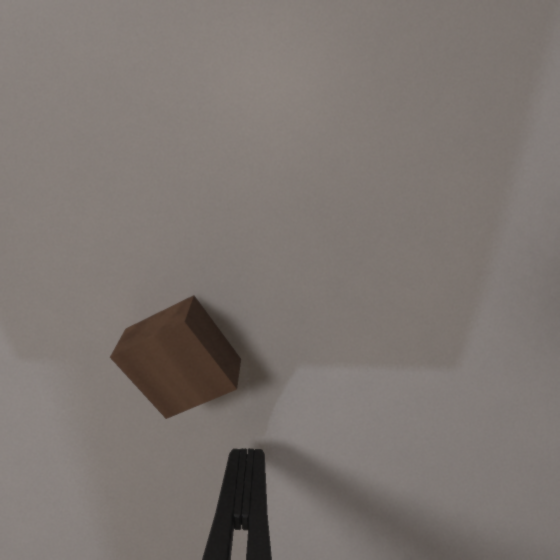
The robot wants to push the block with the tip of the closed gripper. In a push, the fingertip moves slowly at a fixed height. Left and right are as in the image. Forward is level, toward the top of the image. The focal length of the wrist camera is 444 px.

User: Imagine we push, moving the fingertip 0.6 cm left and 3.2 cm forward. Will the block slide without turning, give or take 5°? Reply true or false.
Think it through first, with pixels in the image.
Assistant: The push goes from (247, 454) to (218, 364).
In the image, it goes mostly up.
The center of mass is at (179, 358).
The push's line passes right of the center of mass.
Pushing up, right of the center of mass, turns it counterclockwise.
Answer: false

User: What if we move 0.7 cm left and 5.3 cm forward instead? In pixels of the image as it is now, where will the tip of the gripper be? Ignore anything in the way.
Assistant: (205, 290)

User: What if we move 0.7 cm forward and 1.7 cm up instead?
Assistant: (241, 492)

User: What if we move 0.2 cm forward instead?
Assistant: (247, 450)

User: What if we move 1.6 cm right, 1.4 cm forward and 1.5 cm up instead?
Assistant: (309, 467)
